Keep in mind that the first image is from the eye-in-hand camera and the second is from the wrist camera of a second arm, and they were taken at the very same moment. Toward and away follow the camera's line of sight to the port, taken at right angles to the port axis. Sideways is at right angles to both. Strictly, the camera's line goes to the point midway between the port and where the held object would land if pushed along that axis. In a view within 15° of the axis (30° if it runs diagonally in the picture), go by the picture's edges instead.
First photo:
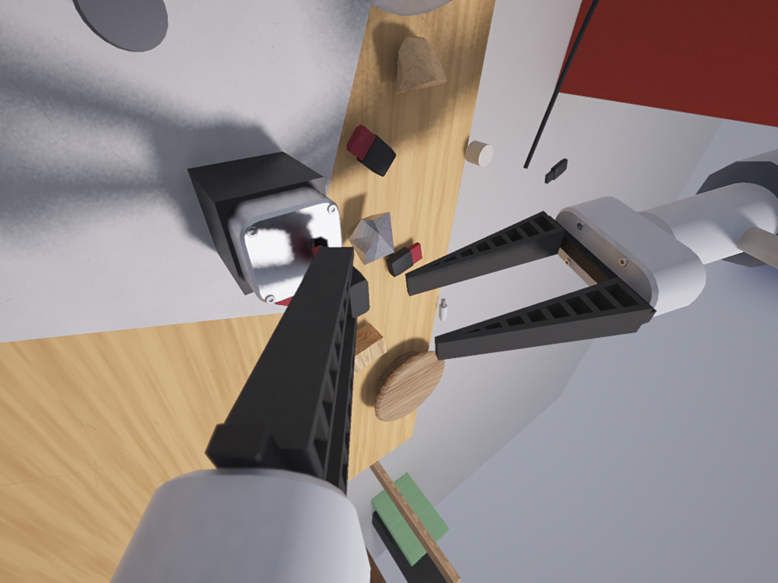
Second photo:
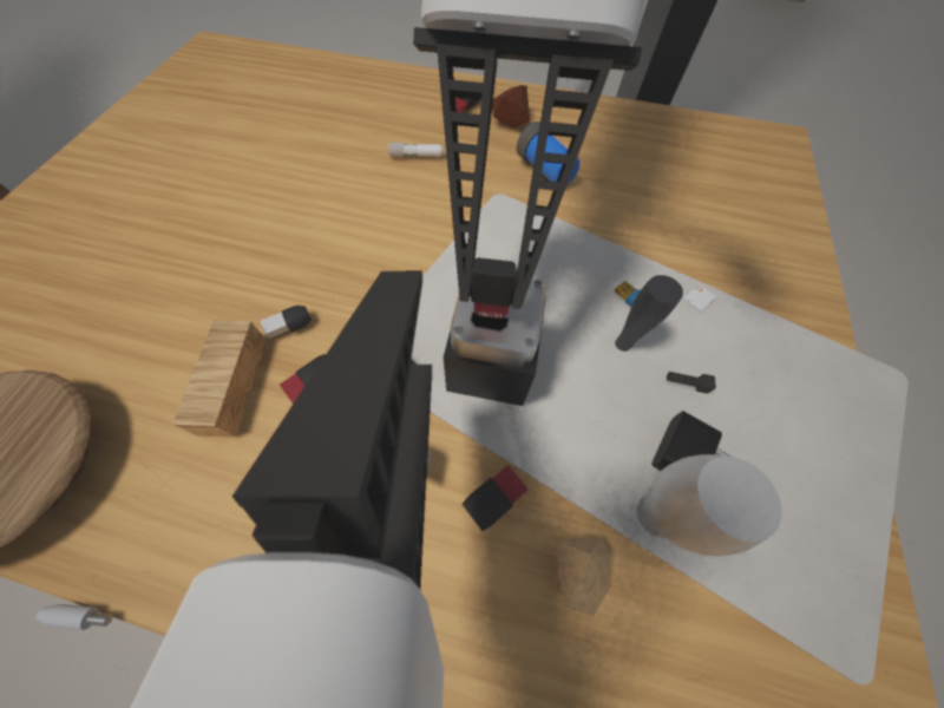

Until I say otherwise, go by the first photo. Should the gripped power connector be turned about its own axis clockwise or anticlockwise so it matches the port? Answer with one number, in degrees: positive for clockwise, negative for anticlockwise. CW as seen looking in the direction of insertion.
2

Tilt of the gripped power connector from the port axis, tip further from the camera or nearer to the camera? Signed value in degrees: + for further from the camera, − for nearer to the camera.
-1

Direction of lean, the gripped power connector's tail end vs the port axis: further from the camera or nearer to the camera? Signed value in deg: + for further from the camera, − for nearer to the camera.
1

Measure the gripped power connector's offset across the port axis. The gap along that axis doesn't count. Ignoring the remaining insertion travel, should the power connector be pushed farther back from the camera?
Yes.

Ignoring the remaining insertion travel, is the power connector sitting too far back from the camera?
No.
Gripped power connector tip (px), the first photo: [321, 261]
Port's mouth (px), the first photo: [321, 253]
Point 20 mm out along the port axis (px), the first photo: [340, 271]
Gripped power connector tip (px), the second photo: [490, 311]
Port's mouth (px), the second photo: [489, 322]
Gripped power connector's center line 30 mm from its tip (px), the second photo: [493, 276]
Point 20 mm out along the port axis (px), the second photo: [491, 301]
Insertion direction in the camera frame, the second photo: [-0.01, 0.47, 0.88]
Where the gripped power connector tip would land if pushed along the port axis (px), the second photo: [490, 317]
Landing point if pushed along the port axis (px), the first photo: [315, 255]

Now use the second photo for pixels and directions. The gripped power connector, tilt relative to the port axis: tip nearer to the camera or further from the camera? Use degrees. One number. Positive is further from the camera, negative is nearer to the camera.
0
